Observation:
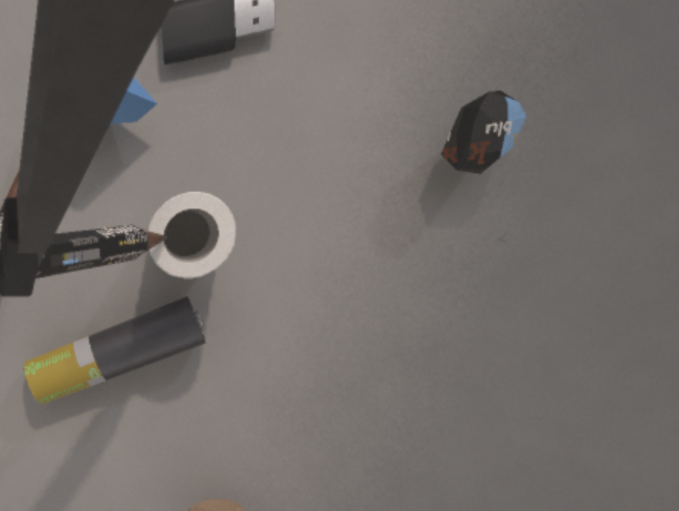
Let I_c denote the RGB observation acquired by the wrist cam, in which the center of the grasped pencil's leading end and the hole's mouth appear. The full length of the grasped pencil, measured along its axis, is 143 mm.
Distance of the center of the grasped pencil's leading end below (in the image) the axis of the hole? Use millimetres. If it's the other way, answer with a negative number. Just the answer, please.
0.5

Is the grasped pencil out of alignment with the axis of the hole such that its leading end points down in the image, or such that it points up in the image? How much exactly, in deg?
3° up

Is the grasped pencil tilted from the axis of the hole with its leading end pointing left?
No

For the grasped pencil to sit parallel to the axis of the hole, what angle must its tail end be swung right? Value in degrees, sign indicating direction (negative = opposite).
25

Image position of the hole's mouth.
[190, 235]

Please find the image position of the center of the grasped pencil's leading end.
[165, 237]

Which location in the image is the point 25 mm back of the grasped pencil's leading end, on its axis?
[125, 243]

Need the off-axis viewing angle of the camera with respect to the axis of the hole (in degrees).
2

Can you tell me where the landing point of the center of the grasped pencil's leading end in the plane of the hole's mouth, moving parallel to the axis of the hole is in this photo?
[165, 237]

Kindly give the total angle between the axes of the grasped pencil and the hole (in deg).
25
